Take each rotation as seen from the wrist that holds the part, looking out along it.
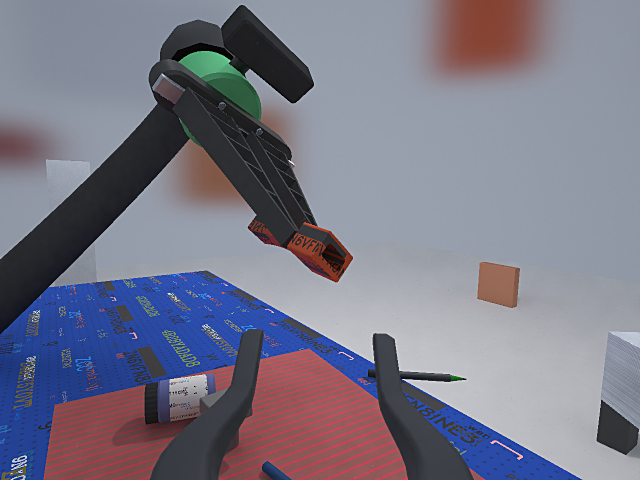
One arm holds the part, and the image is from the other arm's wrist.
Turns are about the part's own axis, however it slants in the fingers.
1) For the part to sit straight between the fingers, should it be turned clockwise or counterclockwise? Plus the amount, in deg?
clockwise, 15°
